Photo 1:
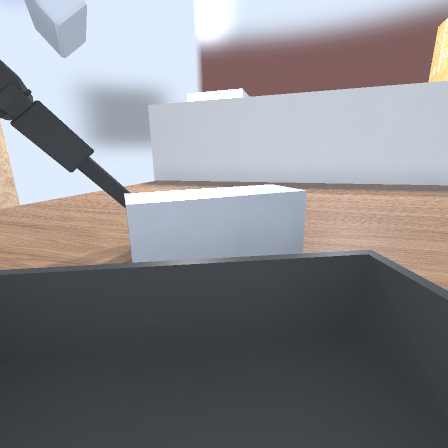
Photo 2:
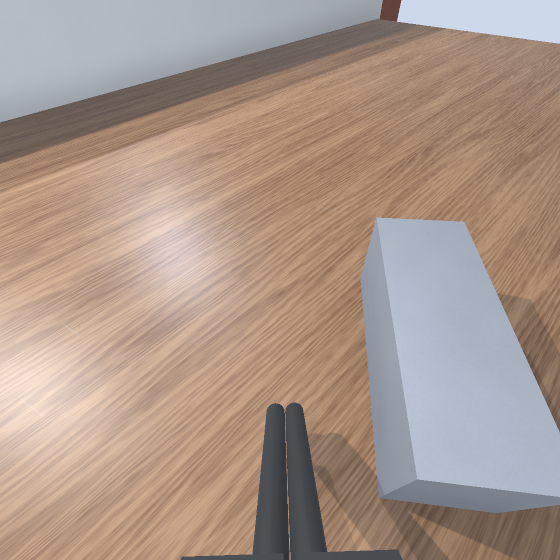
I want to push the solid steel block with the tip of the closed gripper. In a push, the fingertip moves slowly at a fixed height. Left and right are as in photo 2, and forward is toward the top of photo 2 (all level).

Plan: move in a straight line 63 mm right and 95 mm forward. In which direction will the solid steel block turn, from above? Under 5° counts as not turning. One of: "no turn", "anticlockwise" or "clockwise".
clockwise

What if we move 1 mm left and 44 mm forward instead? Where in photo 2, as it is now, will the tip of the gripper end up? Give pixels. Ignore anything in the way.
(281, 324)

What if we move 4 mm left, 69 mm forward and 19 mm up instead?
(275, 262)
